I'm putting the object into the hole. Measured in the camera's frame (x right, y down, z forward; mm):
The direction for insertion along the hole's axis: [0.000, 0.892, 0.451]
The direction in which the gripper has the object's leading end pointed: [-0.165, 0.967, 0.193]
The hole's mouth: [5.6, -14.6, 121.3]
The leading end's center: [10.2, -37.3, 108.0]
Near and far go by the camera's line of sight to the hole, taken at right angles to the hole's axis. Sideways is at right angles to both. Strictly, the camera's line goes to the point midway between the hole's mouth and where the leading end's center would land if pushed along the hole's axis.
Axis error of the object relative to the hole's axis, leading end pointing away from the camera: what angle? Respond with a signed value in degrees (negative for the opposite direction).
-16.2
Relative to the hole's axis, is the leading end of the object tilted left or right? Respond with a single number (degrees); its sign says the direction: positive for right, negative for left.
-8.4
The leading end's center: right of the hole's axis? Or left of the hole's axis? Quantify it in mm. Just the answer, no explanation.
4.8 mm right
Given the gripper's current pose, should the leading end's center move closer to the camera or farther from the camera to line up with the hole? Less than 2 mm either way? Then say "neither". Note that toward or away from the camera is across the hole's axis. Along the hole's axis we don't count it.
neither
